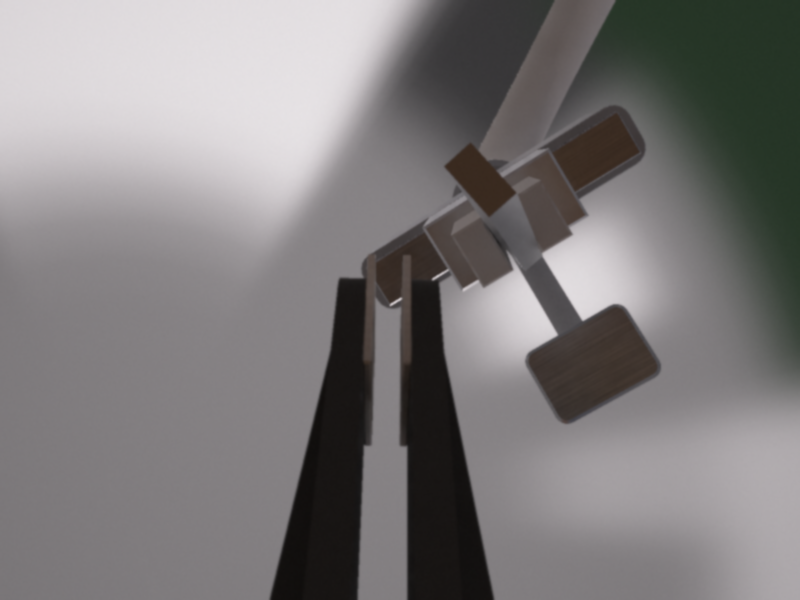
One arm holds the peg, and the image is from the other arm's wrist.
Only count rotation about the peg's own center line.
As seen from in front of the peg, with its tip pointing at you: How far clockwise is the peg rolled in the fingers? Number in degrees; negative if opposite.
-10

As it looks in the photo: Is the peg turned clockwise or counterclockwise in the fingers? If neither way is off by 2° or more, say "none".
Counterclockwise

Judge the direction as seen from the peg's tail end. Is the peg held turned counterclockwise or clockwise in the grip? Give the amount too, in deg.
Clockwise, 10°

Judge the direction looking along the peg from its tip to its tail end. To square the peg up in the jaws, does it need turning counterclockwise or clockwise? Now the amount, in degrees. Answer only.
Clockwise, 10°
